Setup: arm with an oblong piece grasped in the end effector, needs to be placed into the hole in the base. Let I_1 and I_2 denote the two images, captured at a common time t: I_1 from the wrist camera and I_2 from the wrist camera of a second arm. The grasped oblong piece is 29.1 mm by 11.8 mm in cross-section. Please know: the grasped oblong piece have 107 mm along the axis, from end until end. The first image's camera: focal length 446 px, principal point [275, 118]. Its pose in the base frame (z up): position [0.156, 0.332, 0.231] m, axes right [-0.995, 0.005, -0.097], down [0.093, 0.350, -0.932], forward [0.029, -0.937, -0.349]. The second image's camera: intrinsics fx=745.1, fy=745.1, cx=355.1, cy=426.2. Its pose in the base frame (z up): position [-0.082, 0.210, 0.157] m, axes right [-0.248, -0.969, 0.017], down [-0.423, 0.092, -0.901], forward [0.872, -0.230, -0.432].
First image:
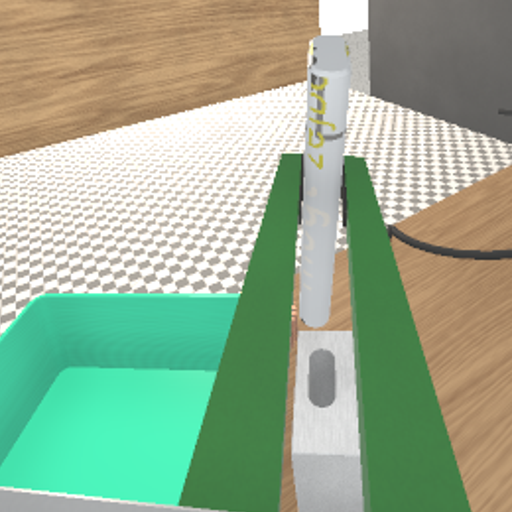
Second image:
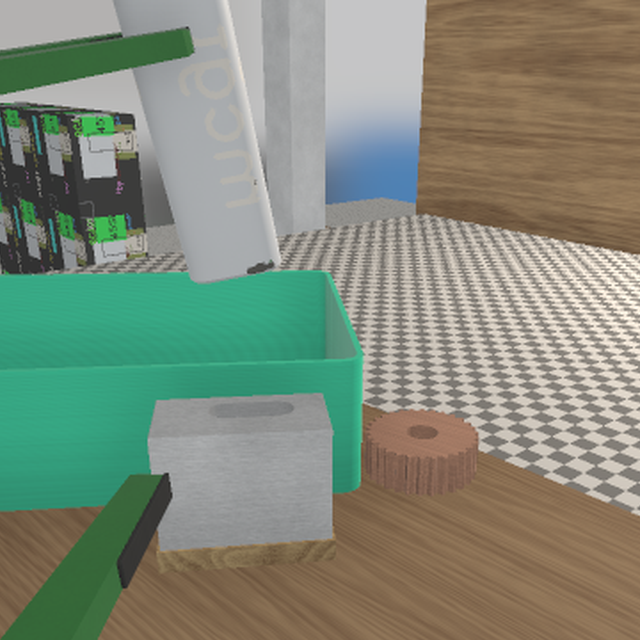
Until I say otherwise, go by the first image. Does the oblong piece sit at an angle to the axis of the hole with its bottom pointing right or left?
Left
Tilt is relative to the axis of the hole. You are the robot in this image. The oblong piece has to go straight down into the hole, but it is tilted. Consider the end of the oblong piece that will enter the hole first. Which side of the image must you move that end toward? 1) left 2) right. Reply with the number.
2
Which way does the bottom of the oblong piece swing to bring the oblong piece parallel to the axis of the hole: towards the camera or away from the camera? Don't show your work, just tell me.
Towards
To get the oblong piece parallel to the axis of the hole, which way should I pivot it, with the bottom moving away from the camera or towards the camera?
Towards
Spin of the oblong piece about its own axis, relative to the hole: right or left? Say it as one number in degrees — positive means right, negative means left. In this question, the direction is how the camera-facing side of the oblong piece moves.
0
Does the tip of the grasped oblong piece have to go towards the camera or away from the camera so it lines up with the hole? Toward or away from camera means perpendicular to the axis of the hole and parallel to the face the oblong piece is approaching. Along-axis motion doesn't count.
Away
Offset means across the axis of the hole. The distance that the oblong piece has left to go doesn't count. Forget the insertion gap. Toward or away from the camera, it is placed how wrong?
Too much toward the camera
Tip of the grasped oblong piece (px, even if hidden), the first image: [314, 296]
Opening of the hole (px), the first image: [321, 376]
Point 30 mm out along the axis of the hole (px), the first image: [317, 324]
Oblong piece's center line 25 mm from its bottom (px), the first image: [317, 253]
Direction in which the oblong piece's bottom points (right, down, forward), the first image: [0.01, 0.86, 0.52]
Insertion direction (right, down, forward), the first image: [0.10, 0.93, 0.35]
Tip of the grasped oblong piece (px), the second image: [236, 272]
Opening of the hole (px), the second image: [251, 409]
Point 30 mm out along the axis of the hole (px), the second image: [247, 325]
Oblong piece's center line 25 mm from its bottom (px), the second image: [217, 193]
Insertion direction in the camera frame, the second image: [-0.02, 0.90, 0.43]
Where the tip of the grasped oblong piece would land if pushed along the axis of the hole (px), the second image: [244, 409]
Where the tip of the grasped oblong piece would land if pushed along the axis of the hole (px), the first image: [321, 381]
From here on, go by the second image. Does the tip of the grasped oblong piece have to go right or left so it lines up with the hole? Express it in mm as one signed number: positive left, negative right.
-2.5
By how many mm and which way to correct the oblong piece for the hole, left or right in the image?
2.5 mm right
